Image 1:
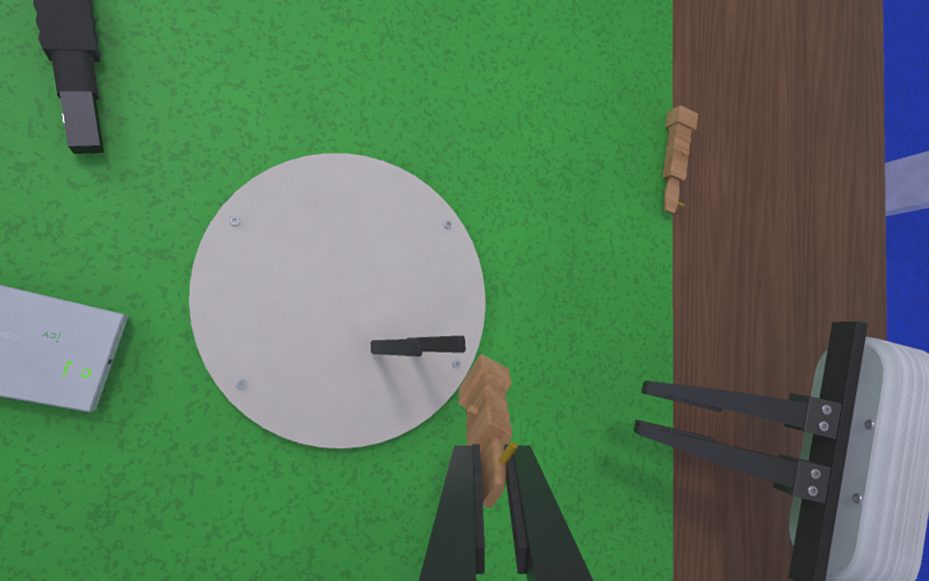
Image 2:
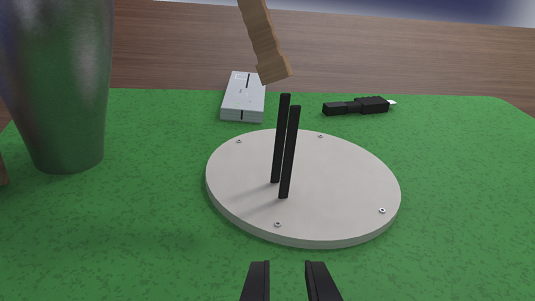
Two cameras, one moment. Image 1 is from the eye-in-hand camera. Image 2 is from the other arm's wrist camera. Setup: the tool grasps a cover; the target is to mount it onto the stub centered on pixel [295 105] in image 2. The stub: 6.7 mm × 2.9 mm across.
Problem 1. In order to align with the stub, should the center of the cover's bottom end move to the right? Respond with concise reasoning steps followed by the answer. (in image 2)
Leading end at (278, 80), stub at (295, 105)
Gap along the axis ≈ 15.3 mm
Pushed straight on, it lands at (275, 106)
Its miss has a component of 20.3 px to the left
Scale that way ≈ 1.79 px/mm
Offset = 20.3 / 1.79 = 11.3 mm
Answer: Yes

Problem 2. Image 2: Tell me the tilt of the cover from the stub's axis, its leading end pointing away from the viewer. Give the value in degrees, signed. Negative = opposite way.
-17

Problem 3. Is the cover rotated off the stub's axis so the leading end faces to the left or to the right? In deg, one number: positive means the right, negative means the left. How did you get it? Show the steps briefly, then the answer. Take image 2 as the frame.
Leading end at (278, 80)
30 mm back along its center line: (259, 24)
If it were straight, that would be at (284, 22)
The difference has a component of 25.7 px to the left
At about 1.97 px/mm, that's 25.7 / 1.97 = 13.0 mm
Its rear end leans asin(13.0 / 30) = 26° that way, so its leading end points to the right
Answer: 26

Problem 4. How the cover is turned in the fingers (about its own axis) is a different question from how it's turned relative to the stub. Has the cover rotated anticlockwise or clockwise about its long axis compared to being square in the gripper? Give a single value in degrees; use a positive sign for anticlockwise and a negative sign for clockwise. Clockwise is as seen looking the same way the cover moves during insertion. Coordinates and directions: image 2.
-30

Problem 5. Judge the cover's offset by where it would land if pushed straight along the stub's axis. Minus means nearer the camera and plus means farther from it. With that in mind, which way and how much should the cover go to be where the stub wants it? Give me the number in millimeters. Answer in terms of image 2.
+5.0 mm

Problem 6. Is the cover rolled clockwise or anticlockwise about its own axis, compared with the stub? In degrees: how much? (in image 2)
Clockwise, 30°

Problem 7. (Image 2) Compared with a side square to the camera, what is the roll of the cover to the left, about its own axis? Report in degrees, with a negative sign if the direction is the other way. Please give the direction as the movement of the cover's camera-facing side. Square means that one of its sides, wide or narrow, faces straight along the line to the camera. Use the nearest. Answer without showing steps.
15
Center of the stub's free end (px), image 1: (462, 344)
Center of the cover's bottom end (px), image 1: (483, 379)
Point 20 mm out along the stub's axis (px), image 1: (486, 344)
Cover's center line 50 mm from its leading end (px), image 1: (490, 454)
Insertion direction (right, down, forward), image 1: [-0.40, 0.09, 0.91]
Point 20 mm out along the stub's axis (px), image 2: (300, 71)
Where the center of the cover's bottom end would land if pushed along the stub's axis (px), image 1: (466, 377)
